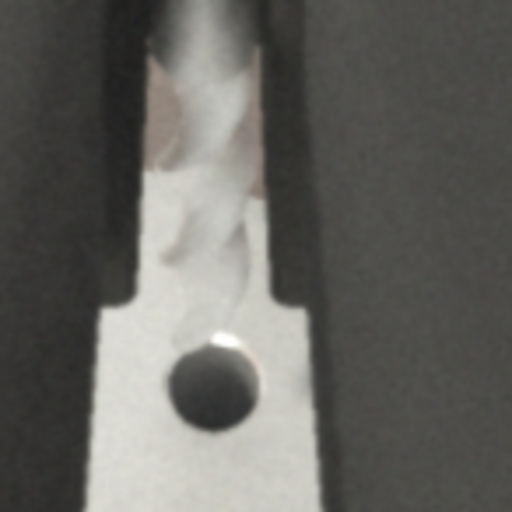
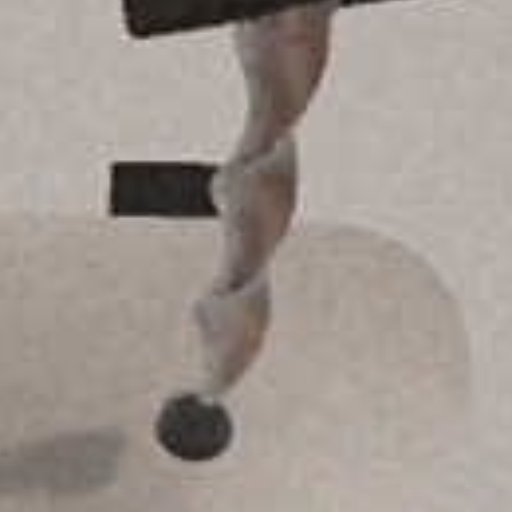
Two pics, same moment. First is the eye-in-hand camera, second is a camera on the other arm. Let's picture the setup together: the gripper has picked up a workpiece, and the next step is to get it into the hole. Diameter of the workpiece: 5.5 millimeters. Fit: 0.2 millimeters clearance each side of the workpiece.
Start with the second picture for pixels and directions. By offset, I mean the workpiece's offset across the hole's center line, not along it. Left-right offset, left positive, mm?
-1.1 mm
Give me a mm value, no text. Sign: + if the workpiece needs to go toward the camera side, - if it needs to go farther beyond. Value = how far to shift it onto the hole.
-0.7
